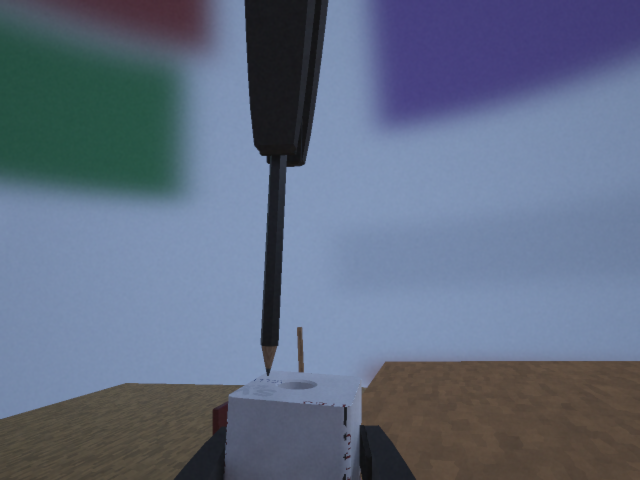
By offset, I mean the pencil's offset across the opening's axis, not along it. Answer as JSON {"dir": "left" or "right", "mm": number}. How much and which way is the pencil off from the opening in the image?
{"dir": "left", "mm": 12}

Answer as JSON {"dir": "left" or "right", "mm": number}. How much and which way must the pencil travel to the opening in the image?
{"dir": "right", "mm": 12}
